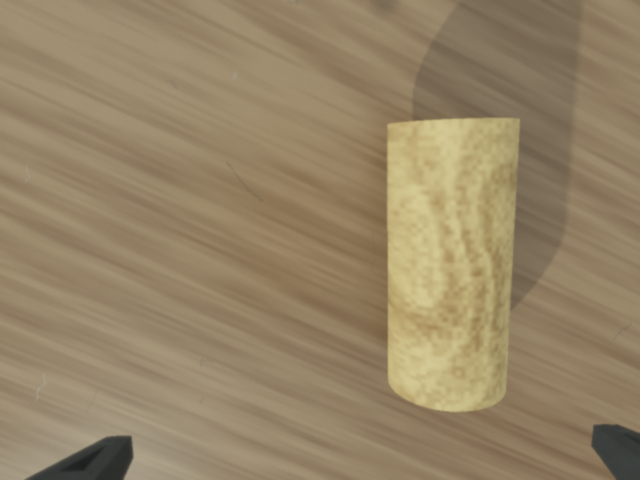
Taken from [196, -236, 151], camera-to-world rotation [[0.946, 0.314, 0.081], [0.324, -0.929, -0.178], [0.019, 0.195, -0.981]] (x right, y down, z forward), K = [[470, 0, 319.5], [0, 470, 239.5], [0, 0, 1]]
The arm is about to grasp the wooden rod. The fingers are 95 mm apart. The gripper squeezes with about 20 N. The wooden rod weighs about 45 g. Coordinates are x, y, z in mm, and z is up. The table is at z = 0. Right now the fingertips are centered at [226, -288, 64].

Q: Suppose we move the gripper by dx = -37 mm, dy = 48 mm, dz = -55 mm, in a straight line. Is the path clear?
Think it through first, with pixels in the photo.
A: Path of the gripper's tip: [364, 440] to [280, 154]
Height above the table: 64 mm to 9 mm
After 46 mm, a finger hits the wooden rod at [492, 261].
Answer: No.

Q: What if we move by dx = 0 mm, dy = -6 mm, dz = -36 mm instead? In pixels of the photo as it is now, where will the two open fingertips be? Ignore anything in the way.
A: [174, 385] and [509, 377]

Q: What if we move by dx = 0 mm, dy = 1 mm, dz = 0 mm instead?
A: [133, 442] and [594, 431]

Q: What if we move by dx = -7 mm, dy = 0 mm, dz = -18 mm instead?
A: [133, 391] and [524, 383]

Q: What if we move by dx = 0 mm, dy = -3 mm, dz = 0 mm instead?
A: [128, 459] and [585, 448]
